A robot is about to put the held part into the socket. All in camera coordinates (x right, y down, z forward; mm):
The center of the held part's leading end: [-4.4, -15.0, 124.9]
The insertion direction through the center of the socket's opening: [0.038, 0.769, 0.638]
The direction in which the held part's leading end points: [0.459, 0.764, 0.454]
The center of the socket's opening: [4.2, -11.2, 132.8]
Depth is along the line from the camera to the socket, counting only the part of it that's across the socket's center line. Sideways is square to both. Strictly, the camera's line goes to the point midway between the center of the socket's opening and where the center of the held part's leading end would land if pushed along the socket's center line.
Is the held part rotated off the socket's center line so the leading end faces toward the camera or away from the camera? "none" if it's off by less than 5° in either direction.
Toward
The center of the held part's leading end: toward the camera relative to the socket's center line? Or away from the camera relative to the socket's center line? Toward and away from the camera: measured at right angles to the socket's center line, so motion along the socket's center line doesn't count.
Toward
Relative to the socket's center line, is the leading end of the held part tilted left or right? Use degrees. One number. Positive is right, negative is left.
+25
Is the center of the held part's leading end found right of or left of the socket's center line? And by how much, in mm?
Left, 8.3 mm
